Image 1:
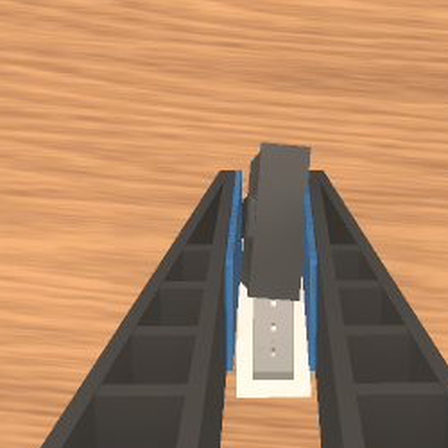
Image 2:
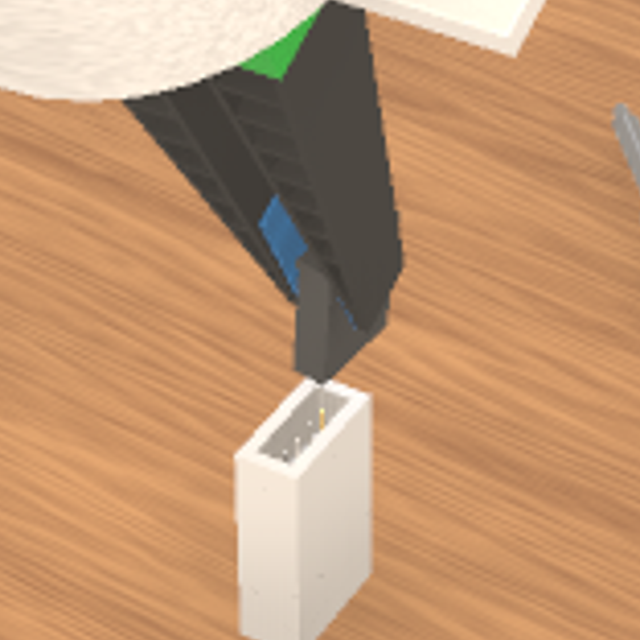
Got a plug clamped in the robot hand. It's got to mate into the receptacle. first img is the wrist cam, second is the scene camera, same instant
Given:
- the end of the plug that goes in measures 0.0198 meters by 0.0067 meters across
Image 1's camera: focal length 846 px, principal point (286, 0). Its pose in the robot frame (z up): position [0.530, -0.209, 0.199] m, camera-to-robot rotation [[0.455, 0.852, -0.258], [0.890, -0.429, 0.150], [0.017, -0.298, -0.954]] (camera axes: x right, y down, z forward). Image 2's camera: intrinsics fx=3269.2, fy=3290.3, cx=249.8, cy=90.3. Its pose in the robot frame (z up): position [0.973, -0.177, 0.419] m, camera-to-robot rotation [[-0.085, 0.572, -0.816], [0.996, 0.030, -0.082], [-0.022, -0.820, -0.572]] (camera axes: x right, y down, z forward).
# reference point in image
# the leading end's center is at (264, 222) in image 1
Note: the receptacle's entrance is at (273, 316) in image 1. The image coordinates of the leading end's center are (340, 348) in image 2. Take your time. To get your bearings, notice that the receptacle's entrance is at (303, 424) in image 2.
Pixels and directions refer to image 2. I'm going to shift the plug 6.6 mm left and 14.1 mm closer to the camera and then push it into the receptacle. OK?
No. Swing the plug's back end 3.5° left and 4.5° farther from the camera, pivoting on its leading end. Twist it 4.7° counterclockwise, as seen from its back end. Then make that move, and slide it straight in.

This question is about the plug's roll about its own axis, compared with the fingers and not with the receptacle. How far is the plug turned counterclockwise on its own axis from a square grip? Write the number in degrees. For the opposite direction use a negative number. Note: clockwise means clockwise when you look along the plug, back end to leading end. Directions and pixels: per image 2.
-4.8
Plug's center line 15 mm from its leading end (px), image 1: (272, 221)
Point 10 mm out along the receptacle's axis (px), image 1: (273, 319)
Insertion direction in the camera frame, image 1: [-0.02, 0.30, 0.95]
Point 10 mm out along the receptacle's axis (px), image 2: (302, 380)
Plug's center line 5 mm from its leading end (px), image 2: (341, 328)
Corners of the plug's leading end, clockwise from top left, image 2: (292, 370), (356, 310), (387, 326), (323, 387)
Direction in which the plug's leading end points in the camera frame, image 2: [-0.04, 0.77, 0.63]
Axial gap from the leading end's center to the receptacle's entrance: 5.5 mm
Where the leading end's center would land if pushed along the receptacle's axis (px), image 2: (340, 372)
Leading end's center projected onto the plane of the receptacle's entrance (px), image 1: (264, 223)

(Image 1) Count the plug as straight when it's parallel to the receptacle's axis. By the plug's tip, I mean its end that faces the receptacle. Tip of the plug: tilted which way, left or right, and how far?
5.3° to the left
